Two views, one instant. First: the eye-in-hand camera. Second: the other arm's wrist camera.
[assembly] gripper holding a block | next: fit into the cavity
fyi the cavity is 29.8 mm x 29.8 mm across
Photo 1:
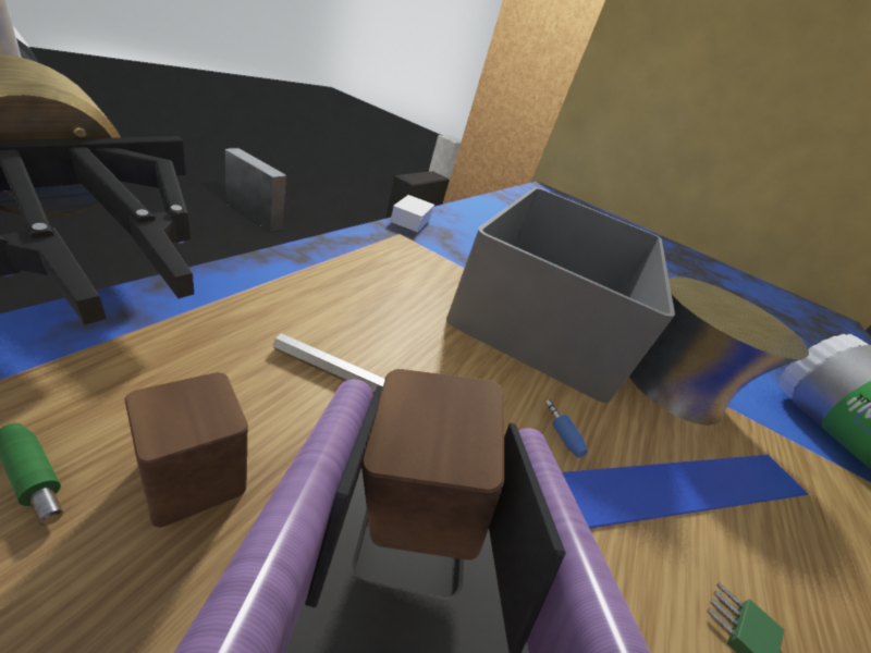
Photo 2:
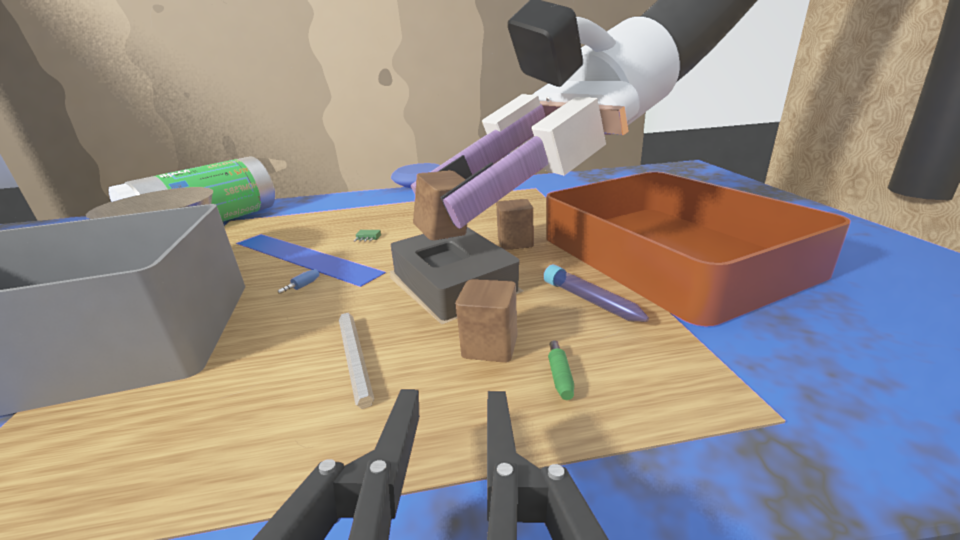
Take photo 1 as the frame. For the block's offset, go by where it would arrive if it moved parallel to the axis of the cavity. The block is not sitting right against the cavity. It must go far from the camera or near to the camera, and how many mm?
Near to the camera, by 0.7 mm.
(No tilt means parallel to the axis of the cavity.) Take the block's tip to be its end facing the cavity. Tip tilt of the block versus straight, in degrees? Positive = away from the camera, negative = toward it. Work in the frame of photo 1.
+8°
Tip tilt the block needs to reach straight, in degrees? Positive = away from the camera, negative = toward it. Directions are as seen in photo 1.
-8°
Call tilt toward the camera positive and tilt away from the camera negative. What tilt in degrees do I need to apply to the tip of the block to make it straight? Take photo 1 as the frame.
+8°
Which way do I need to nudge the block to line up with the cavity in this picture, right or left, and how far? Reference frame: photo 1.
Left, 1.6 mm
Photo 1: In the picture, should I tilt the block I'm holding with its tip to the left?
Yes
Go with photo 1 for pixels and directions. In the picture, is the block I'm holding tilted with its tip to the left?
No
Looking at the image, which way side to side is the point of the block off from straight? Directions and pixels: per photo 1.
Right
